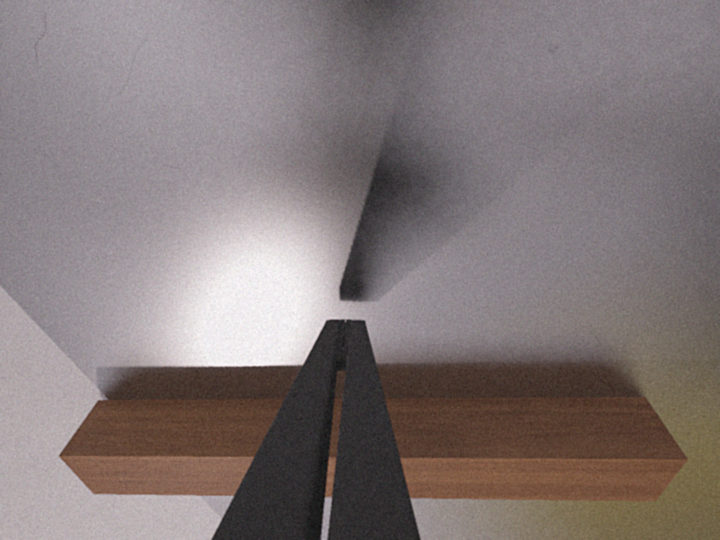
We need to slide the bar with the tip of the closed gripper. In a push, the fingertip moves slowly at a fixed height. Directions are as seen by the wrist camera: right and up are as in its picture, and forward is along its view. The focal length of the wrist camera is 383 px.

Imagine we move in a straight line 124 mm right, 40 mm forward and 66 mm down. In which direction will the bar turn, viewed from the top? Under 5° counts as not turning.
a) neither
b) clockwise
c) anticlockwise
b

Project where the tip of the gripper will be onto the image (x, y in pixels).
[630, 461]

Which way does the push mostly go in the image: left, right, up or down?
right

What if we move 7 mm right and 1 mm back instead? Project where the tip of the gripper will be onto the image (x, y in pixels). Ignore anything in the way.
[367, 324]
